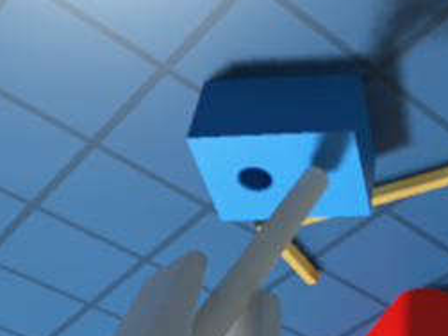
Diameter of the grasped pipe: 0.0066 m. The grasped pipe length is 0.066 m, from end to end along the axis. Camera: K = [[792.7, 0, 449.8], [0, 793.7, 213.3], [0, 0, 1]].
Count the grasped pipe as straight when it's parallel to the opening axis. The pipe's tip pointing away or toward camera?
away
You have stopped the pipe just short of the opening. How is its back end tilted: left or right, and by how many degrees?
Left, 17°
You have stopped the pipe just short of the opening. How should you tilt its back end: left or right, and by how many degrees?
Right, 17°
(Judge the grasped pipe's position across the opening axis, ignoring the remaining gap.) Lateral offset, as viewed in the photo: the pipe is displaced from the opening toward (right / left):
Right
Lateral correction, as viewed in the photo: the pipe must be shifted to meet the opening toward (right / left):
Left
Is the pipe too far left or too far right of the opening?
right
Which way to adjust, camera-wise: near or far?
Far.
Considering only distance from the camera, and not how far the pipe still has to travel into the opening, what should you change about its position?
Move it farther from the camera
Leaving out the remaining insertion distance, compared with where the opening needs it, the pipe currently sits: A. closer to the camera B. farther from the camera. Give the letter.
A
